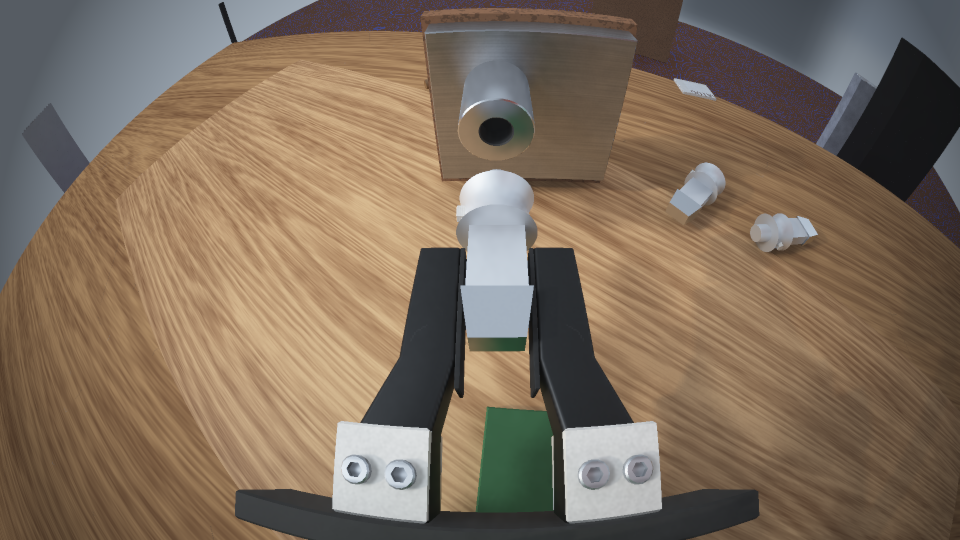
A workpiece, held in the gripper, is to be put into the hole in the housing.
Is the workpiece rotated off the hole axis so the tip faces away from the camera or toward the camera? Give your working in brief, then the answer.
Tip at (496, 181)
30 mm back along its center line: (497, 268)
If it were straight, that would be at (496, 272)
The difference has a component of 4.2 px toward the camera
At about 2.53 px/mm, that's 4.2 / 2.53 = 1.7 mm
Its rear end leans asin(1.7 / 30) = 3° that way, so its tip points away from the camera
=> Away
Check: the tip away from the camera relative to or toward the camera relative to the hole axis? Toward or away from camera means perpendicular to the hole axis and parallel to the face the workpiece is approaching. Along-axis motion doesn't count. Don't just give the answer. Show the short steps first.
Tip at (496, 181), hole at (496, 132)
Gap along the axis ≈ 20.3 mm
Pushed straight in, it lands at (496, 138)
Its miss has a component of 6.8 px away from the camera
Scale that way ≈ 2.59 px/mm
Offset = 6.8 / 2.59 = 2.6 mm
=> Away
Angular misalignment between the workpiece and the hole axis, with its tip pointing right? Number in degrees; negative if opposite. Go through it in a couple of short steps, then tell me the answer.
Tip at (496, 181)
30 mm back along its center line: (497, 268)
If it were straight, that would be at (496, 272)
The difference has a component of 0.2 px right
At about 4.54 px/mm, that's 0.2 / 4.54 = 0.0 mm
Its rear end leans asin(0.0 / 30) = 0° that way
=> 0
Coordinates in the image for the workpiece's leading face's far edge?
(496, 192)
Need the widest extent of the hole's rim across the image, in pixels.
33
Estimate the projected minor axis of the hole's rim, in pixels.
26
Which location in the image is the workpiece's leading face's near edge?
(496, 169)
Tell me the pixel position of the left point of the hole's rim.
(479, 132)
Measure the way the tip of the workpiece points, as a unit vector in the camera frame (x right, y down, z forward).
[0.00, -0.81, 0.59]
